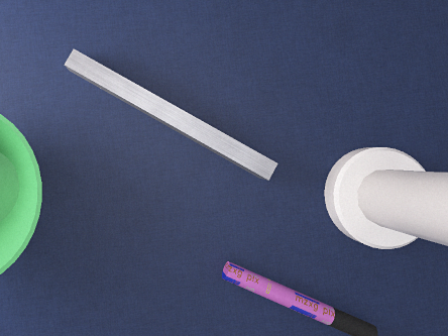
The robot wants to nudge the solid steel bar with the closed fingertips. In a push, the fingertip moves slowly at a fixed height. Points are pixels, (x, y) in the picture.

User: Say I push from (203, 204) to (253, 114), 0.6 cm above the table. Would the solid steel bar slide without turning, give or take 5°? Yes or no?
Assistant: No
